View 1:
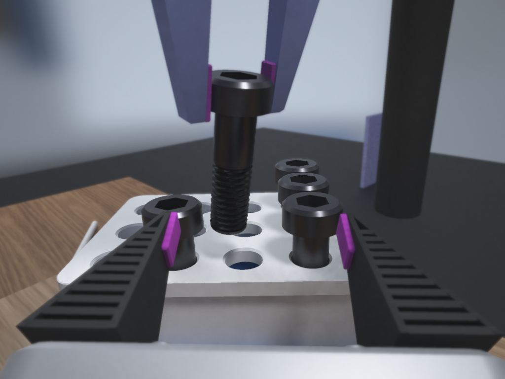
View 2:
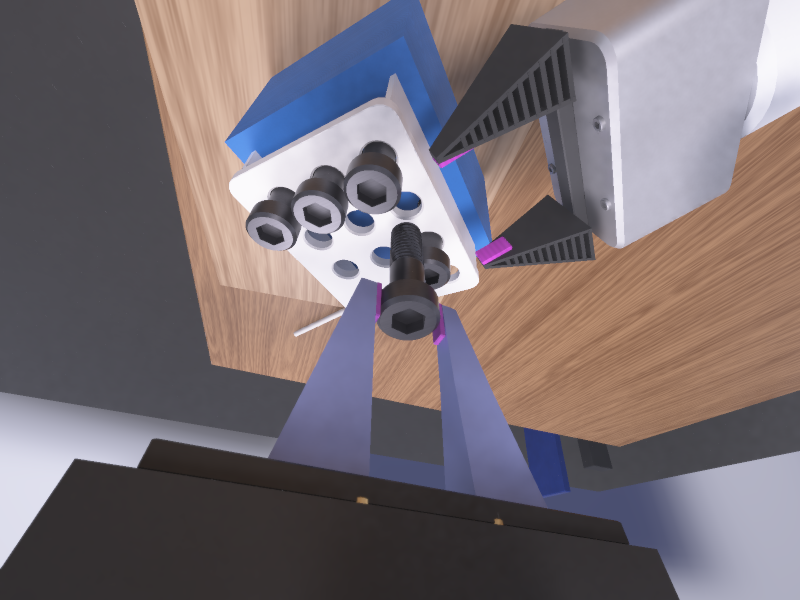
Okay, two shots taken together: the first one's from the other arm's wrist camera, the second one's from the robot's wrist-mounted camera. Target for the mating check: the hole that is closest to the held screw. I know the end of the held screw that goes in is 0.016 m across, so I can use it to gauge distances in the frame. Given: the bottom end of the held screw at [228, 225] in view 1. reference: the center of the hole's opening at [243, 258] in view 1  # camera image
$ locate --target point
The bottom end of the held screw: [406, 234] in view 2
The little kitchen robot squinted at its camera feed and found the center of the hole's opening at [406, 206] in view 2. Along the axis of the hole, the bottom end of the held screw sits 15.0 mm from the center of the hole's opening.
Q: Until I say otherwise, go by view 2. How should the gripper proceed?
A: Swing the held screw's back end 4° left and 10° away from the camera, pivoting on its tip. Shift the held screw 1 mm left and 6 mm towards the camera. Then slide it straight in.

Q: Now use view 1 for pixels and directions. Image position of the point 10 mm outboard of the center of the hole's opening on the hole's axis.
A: [243, 237]

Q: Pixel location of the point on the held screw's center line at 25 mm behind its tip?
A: [232, 172]

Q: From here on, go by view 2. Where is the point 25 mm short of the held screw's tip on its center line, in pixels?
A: [406, 264]

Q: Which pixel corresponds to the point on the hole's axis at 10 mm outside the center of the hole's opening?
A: [404, 218]

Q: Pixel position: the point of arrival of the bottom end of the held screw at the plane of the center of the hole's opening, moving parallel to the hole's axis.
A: [407, 215]

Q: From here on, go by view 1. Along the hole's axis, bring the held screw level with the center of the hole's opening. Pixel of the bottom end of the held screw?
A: [230, 255]
